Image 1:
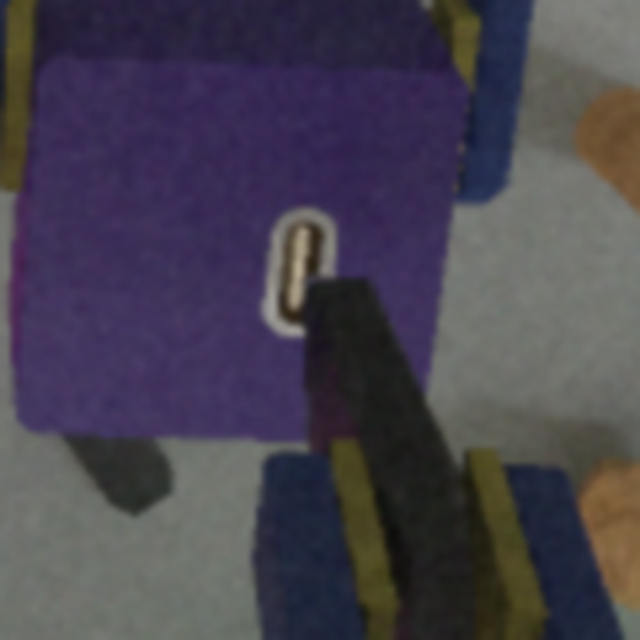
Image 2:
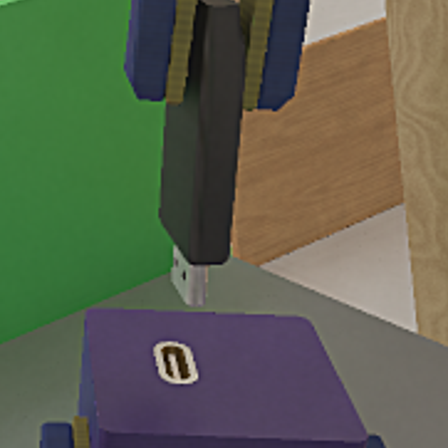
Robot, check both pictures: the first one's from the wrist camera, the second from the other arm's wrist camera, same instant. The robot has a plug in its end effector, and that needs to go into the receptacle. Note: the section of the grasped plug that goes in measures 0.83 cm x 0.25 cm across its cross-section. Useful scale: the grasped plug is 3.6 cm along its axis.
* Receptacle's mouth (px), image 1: (300, 272)
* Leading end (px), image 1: (320, 324)
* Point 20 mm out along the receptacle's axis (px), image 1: (343, 409)
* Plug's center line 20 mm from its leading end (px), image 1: (381, 476)
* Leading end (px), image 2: (188, 292)
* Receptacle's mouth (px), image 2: (175, 362)
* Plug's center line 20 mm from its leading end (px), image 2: (199, 138)
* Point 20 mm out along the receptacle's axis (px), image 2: (192, 218)
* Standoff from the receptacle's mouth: 11 mm
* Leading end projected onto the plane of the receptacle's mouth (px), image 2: (179, 368)
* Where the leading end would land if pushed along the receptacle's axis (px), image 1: (298, 255)
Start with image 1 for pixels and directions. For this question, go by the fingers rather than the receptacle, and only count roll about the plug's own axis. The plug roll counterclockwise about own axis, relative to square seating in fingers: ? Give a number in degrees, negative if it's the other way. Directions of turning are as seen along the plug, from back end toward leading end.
8
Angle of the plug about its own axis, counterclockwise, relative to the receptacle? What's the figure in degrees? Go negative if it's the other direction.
8
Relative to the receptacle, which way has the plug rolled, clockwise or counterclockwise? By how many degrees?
Counterclockwise, 8°
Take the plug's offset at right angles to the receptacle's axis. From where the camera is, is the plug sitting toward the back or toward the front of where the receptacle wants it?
front
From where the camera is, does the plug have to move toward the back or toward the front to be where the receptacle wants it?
back
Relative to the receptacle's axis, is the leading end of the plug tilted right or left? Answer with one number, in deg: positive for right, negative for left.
-2
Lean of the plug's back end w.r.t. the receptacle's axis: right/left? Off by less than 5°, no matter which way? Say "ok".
ok
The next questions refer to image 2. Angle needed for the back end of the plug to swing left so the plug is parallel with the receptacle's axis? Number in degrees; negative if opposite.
-2
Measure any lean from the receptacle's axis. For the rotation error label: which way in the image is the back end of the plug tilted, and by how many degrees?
Left, 2°
